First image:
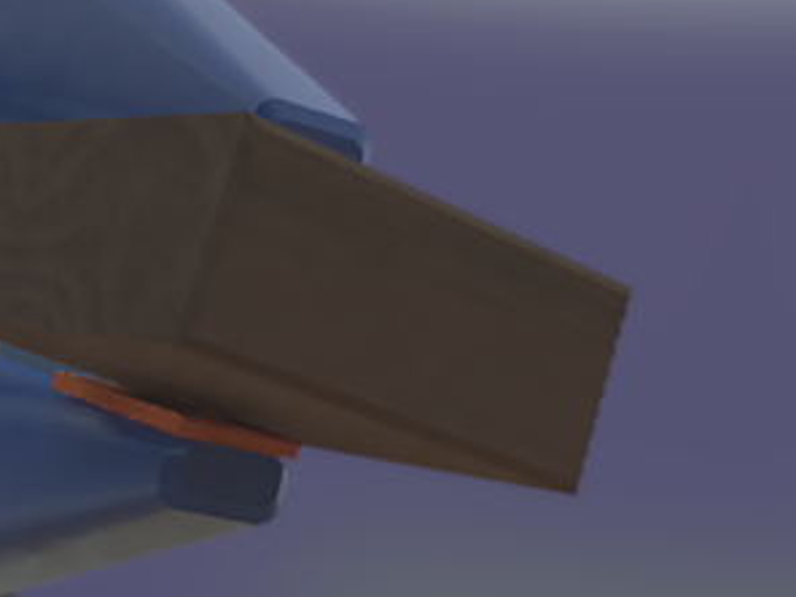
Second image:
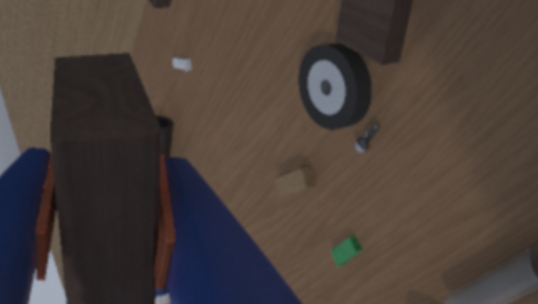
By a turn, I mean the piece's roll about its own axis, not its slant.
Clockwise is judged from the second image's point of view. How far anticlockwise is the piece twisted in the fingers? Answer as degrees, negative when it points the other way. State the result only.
+6
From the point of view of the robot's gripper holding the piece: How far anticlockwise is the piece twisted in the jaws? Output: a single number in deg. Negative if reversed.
+6
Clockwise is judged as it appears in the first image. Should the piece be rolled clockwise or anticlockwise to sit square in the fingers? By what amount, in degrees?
6° anticlockwise
